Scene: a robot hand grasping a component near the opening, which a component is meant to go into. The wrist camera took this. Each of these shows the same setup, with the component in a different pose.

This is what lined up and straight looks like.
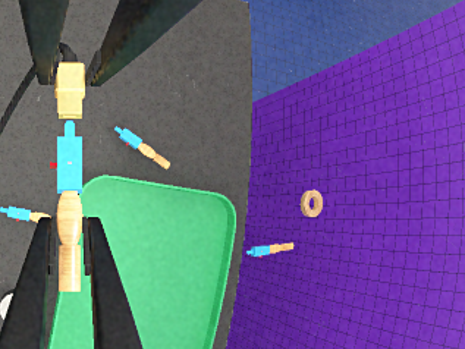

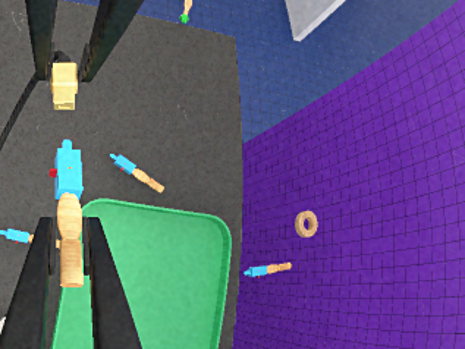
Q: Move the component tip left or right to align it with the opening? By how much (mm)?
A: left, 1 mm
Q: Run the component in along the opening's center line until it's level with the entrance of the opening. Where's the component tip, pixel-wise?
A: x=66, y=107
